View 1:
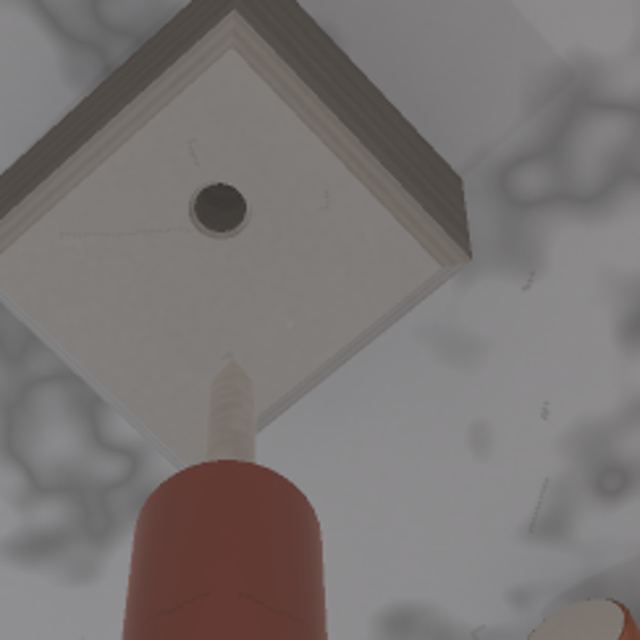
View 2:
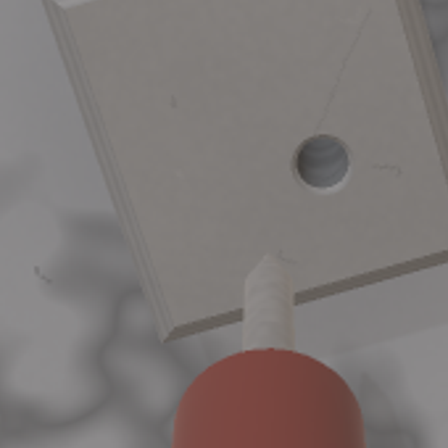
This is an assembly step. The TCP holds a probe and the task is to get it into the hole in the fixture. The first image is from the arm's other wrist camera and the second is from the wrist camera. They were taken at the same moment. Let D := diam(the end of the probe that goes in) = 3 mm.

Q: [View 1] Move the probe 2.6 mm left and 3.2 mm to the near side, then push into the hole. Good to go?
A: No. Tilt the probe's rear end 3° left, pivoting on its tip. Then make that move, and guide it straight in.
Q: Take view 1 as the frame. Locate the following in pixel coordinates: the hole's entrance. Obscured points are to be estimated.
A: x=220, y=209
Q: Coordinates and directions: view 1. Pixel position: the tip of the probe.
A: x=233, y=362
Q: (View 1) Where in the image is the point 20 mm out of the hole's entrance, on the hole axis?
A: x=199, y=322
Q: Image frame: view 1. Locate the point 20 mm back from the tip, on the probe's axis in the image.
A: x=228, y=511
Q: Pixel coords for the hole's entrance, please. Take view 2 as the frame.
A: x=322, y=165
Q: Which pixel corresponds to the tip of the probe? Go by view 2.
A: x=268, y=257
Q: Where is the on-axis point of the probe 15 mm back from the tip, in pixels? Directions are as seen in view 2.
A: x=268, y=362
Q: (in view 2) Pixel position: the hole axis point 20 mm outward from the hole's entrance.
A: x=334, y=264
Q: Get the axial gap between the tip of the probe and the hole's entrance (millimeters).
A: 18.2
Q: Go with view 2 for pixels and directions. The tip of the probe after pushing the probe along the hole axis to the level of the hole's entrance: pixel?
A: x=265, y=168
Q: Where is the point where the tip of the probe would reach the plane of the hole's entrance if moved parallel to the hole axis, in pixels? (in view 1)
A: x=248, y=256
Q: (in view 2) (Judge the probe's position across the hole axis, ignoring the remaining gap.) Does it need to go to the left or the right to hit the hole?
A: right
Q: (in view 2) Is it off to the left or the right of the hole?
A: left
